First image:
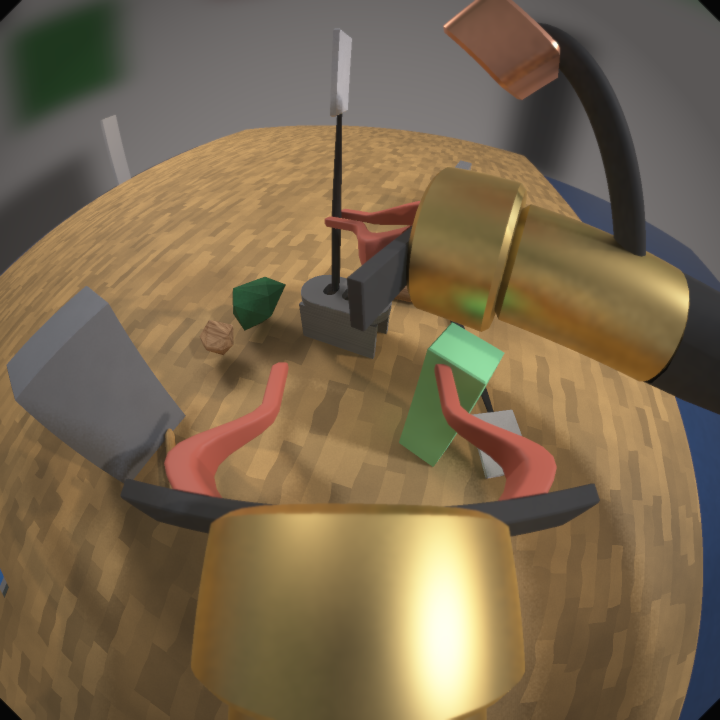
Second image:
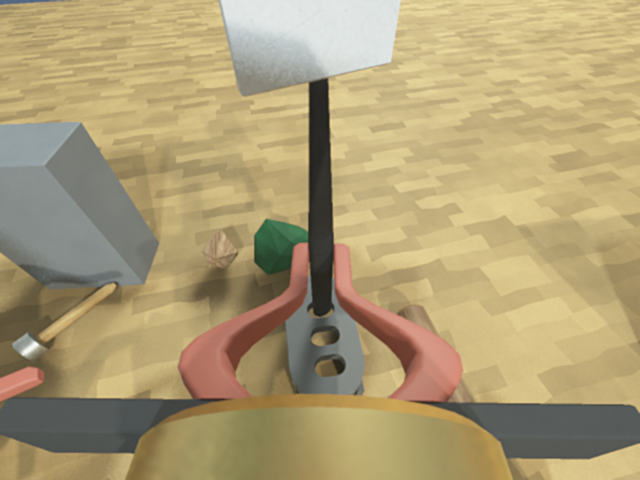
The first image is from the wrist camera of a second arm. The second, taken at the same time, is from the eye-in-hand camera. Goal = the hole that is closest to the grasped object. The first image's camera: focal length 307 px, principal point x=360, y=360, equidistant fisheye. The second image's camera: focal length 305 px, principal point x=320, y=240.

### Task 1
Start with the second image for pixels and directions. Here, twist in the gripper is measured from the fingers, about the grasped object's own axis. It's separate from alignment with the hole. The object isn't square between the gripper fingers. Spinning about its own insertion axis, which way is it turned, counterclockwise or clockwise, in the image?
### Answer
counterclockwise
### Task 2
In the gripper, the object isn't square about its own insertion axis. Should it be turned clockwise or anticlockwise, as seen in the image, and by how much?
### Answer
clockwise, 25.2°
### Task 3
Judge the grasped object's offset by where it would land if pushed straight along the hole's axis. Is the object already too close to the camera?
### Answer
Yes
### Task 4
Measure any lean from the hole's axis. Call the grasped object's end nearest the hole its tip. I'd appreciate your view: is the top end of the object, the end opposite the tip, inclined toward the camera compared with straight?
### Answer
Yes
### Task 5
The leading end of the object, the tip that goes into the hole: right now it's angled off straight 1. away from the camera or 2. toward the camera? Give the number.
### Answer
1
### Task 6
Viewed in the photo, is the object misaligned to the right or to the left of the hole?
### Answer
Right
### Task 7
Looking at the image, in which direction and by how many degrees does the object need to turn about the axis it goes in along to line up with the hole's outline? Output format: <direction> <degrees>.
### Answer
clockwise 16.0
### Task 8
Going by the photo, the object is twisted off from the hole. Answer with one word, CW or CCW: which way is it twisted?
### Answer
CCW
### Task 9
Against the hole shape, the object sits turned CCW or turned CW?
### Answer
CCW
